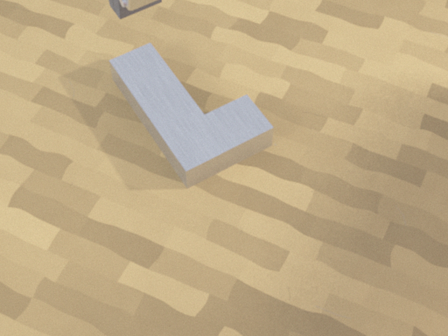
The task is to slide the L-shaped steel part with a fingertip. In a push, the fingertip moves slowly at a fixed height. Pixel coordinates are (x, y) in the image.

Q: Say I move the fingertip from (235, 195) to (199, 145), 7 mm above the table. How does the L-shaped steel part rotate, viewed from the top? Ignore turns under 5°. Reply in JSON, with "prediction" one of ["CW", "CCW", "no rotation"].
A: {"prediction": "no rotation"}
